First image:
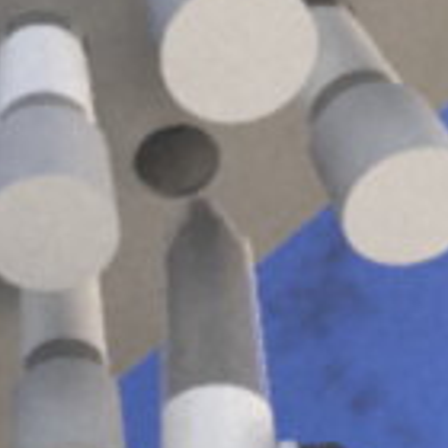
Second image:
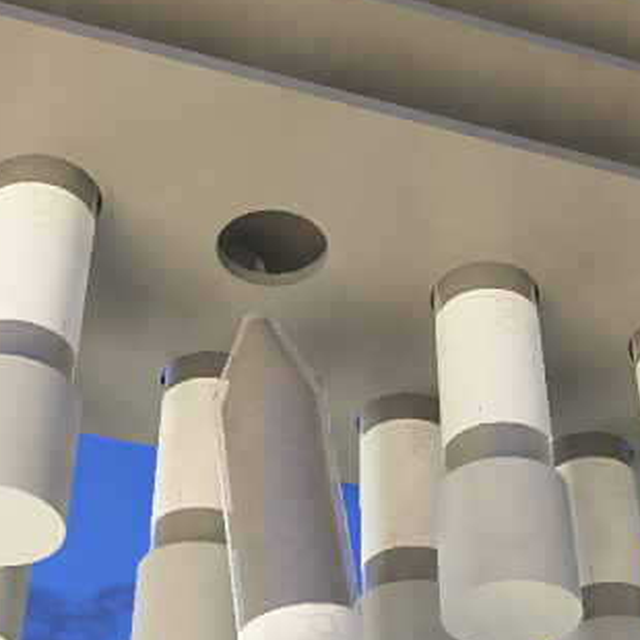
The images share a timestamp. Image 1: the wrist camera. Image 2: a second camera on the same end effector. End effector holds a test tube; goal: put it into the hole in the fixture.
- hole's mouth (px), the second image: (272, 249)
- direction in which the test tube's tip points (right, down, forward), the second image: [-0.14, -0.80, 0.59]
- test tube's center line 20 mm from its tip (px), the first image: (209, 321)
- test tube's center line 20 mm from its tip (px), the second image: (282, 497)
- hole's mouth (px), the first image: (176, 162)
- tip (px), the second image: (257, 319)
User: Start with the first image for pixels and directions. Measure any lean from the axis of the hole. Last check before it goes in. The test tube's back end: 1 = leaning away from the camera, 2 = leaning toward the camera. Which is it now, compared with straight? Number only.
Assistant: 1
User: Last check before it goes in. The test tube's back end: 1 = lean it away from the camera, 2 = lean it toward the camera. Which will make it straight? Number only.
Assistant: 2
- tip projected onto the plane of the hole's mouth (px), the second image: (260, 241)
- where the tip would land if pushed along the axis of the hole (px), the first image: (188, 157)
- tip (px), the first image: (200, 201)
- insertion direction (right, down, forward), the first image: [-0.06, -0.57, 0.82]
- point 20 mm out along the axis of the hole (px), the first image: (199, 252)
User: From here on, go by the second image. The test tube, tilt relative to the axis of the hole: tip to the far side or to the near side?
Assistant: near side
